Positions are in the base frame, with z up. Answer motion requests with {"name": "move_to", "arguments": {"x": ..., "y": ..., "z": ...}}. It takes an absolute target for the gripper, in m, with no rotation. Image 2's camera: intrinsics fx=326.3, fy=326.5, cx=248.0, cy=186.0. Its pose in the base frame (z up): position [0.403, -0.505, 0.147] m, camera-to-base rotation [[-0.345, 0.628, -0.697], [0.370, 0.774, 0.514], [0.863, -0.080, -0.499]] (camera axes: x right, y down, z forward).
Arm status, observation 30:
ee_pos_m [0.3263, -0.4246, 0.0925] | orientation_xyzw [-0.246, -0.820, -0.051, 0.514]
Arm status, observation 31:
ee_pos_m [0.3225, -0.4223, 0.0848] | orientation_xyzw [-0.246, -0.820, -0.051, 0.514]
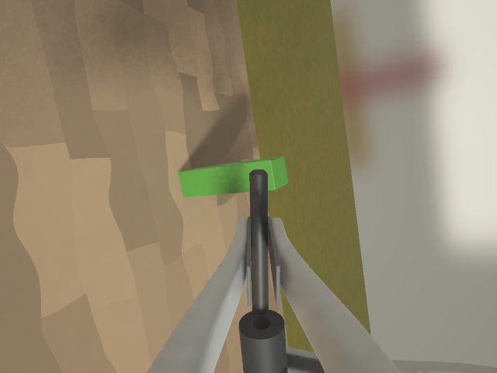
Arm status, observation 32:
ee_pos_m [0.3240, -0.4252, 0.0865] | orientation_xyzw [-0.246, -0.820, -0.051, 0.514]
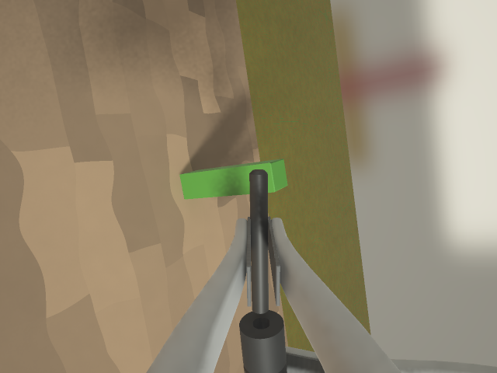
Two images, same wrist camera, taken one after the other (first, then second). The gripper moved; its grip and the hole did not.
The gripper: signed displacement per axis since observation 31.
[0.0015, -0.0029, 0.0017]
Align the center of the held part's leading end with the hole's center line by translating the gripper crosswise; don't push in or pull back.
{"name": "move_to", "arguments": {"x": 0.3273, "y": -0.4264, "z": 0.0884}}
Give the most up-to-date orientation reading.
[-0.246, -0.820, -0.051, 0.514]
